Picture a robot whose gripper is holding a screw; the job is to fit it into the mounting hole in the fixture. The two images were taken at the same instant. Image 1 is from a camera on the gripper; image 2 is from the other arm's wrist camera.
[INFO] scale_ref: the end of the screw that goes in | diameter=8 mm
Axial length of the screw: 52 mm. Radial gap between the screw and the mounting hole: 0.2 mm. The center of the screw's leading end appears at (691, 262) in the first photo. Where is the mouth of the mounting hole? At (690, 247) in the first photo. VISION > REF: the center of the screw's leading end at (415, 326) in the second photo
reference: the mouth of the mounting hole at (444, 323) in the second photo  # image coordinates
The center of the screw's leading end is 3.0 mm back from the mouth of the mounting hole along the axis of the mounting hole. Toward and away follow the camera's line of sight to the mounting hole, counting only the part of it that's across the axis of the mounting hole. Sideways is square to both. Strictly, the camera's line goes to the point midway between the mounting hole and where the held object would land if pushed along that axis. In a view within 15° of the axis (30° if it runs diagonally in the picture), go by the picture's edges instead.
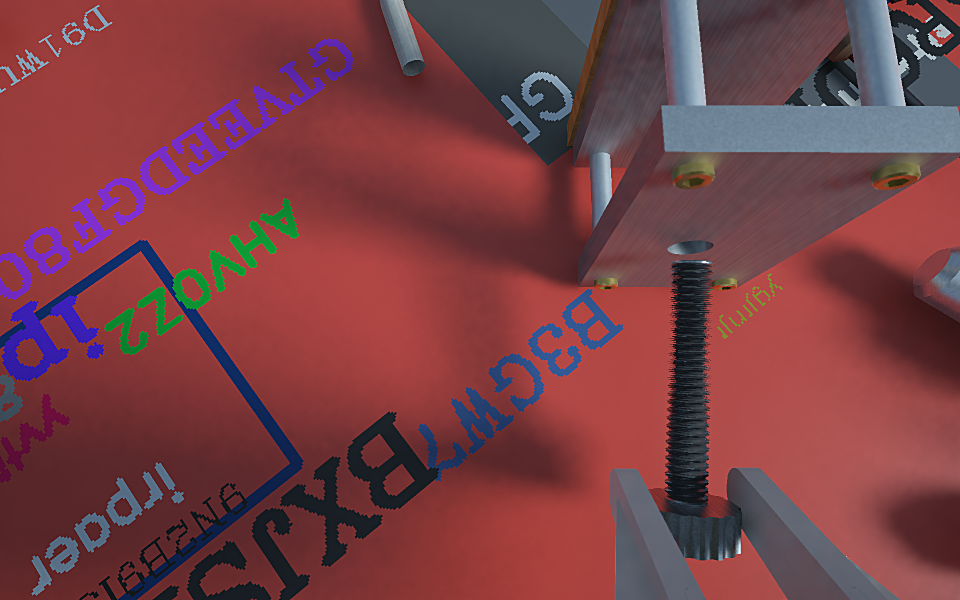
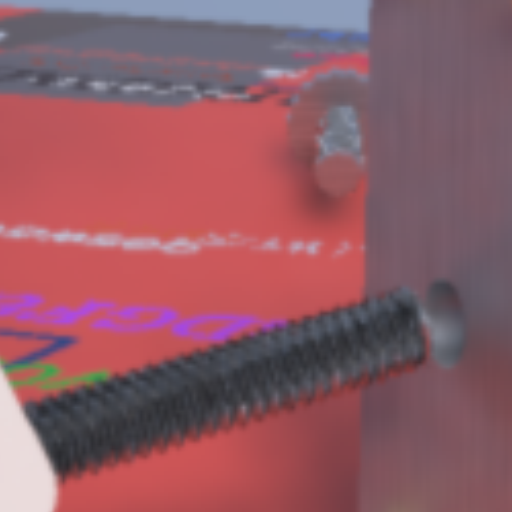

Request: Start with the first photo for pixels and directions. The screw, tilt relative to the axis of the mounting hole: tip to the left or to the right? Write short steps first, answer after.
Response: Tip at (691, 262)
50 mm back along its center line: (685, 529)
If it were straight, that would be at (715, 542)
The difference has a component of 29.8 px to the left
At about 5.98 px/mm, that's 29.8 / 5.98 = 5.0 mm
Its tail end leans asin(5.0 / 50) = 6° that way, so its tip points to the right
Answer: right
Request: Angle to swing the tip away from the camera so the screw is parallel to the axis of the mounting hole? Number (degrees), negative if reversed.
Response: 9
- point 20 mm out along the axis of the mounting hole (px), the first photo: (698, 351)
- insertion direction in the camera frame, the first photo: [0.00, -0.97, 0.23]
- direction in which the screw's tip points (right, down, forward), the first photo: [0.04, -1.00, 0.05]
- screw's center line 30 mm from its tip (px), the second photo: (100, 425)
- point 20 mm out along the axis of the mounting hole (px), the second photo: (242, 350)
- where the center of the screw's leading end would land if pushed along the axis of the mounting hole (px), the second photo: (444, 322)
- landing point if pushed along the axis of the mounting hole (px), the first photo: (690, 247)
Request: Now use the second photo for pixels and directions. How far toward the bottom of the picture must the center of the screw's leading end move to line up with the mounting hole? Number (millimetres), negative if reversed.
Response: 0.1
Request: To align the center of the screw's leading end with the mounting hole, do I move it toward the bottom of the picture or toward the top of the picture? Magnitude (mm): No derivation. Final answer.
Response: down, 0.1 mm
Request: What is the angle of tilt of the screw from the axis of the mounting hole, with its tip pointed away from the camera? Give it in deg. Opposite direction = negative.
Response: -5
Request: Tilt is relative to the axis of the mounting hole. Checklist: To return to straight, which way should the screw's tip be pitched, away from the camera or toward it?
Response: The tip should be pitched 5° away from the camera.
